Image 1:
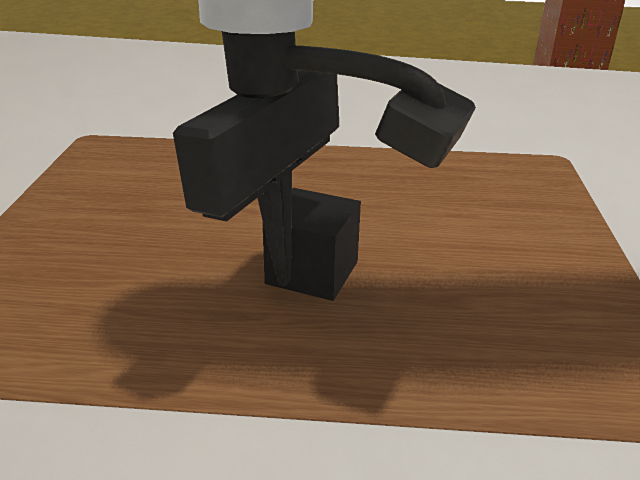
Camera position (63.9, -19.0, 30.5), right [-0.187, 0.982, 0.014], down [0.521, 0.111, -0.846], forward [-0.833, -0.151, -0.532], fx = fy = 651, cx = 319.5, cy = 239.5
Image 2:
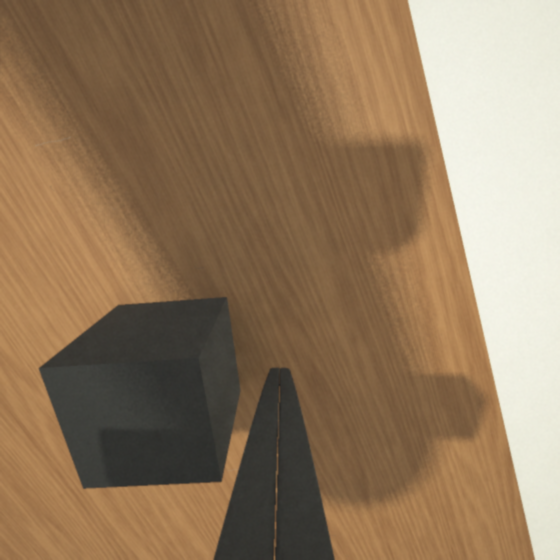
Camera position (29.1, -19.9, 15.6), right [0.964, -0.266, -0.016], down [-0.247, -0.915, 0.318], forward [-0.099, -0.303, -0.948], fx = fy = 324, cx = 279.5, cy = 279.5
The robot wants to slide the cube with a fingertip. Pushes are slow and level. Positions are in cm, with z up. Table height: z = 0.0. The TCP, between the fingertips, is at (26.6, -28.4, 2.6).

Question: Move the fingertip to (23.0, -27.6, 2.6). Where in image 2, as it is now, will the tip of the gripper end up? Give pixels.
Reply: (203, 374)

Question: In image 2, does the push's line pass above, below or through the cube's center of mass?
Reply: Through it

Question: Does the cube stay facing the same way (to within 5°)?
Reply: Yes.

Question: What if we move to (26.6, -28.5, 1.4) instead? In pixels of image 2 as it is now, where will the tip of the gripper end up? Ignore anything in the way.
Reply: (281, 359)

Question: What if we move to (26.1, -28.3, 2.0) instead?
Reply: (270, 363)

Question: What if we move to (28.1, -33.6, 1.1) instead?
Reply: (330, 426)

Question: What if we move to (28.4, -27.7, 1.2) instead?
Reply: (312, 335)

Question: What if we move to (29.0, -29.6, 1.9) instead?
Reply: (333, 373)
